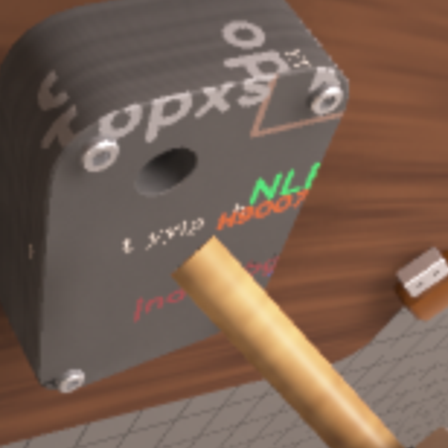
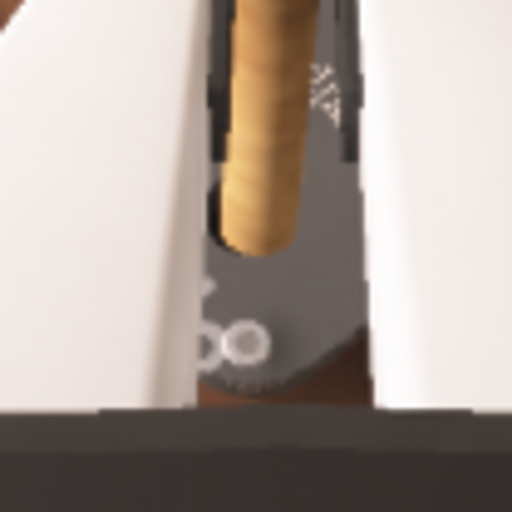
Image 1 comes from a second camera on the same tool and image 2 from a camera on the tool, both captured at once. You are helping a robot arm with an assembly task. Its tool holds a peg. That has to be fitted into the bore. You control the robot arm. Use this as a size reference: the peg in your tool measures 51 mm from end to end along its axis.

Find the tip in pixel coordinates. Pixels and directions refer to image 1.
(192, 255)
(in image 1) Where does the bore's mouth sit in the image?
(166, 172)
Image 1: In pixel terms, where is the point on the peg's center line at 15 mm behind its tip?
(280, 352)
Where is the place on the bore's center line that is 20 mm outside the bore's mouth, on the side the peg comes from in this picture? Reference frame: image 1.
(244, 298)
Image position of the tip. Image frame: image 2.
(258, 227)
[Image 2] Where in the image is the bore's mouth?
(246, 212)
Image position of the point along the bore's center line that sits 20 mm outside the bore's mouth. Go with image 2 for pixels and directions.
(249, 167)
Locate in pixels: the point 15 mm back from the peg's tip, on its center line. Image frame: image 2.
(268, 103)
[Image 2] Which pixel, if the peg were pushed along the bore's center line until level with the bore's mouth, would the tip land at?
(256, 253)
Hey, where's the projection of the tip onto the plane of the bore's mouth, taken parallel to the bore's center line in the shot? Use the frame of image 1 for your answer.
(141, 170)
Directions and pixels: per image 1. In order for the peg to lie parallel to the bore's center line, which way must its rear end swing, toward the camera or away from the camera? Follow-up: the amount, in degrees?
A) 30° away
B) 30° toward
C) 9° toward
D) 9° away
B
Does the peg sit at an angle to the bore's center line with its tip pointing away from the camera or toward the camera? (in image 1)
Toward
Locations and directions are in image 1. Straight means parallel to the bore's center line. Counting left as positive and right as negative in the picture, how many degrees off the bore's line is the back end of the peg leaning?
-11°
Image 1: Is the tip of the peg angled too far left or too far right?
Too far left
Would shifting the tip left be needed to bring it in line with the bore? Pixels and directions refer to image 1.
No
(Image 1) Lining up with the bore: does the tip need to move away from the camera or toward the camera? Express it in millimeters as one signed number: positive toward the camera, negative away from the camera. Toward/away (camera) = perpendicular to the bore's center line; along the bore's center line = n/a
-3
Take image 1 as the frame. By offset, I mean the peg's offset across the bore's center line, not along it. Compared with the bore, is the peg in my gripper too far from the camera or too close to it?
It's too close to the camera.
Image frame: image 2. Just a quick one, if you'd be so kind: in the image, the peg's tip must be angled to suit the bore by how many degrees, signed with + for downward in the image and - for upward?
-31°
